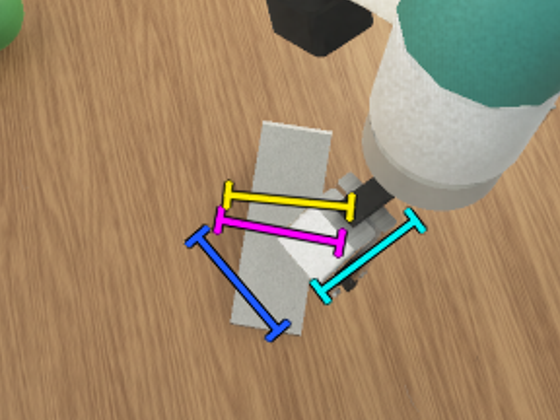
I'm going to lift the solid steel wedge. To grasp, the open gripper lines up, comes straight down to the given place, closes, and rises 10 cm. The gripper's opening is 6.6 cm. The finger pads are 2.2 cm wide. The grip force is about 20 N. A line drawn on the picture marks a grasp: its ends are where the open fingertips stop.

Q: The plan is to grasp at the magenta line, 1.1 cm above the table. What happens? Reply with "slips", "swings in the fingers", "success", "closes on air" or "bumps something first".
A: success
